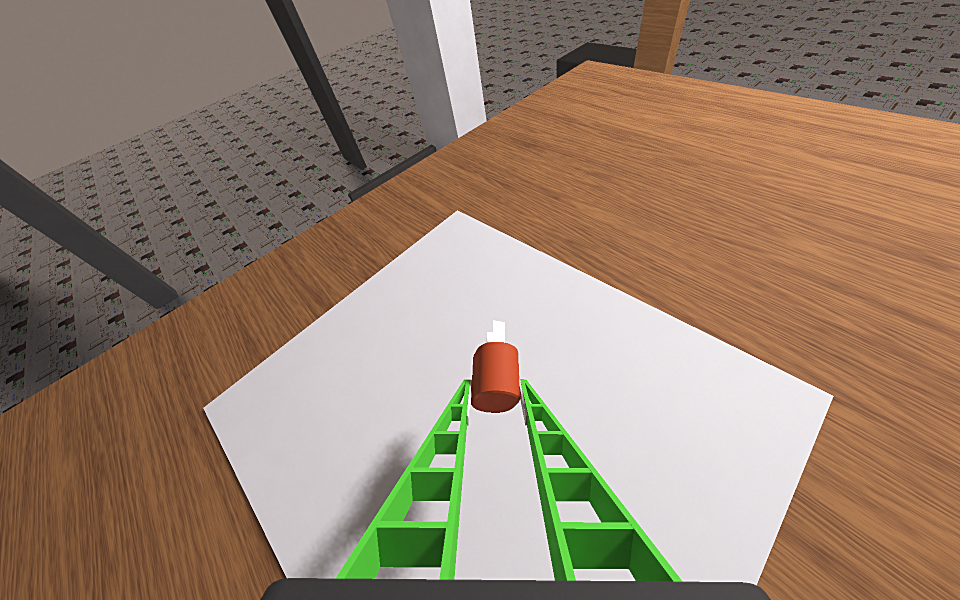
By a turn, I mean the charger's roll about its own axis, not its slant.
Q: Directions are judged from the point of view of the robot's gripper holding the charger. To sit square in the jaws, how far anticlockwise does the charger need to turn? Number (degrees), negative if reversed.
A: +16
